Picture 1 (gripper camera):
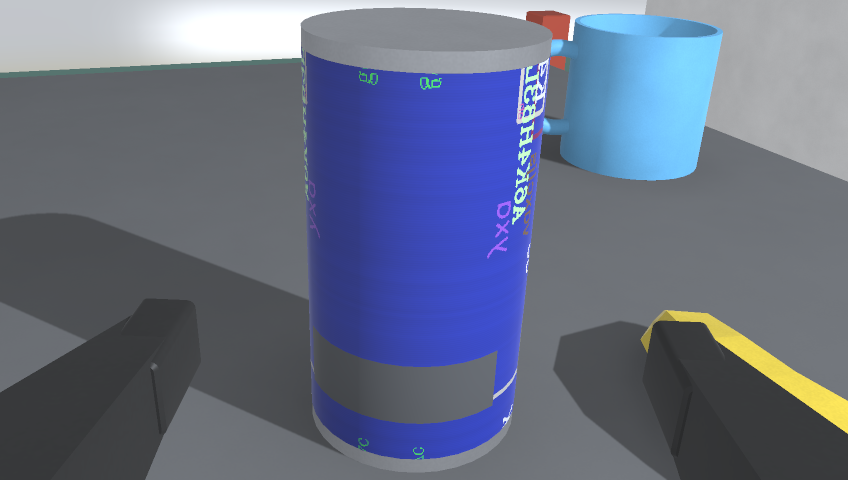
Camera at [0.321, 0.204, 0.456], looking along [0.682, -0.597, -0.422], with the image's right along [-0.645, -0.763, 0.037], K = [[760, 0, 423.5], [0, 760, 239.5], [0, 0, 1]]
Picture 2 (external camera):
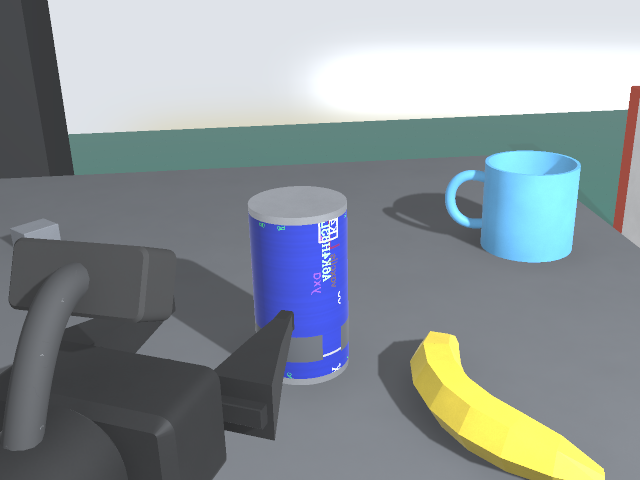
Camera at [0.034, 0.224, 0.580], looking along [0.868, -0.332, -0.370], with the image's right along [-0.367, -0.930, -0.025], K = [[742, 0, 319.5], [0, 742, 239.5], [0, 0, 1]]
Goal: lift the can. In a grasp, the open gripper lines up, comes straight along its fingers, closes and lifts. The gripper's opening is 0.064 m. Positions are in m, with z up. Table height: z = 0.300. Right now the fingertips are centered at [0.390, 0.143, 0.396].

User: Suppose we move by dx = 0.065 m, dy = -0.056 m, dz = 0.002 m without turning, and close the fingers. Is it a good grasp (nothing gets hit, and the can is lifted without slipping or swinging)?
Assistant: No

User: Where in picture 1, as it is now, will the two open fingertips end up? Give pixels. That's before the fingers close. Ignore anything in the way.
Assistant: [296, 140] and [557, 151]

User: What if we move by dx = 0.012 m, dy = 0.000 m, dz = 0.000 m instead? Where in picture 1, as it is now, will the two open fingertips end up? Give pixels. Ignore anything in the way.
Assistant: [165, 300] and [582, 318]

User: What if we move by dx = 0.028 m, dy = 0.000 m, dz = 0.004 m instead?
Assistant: [122, 240] and [508, 256]
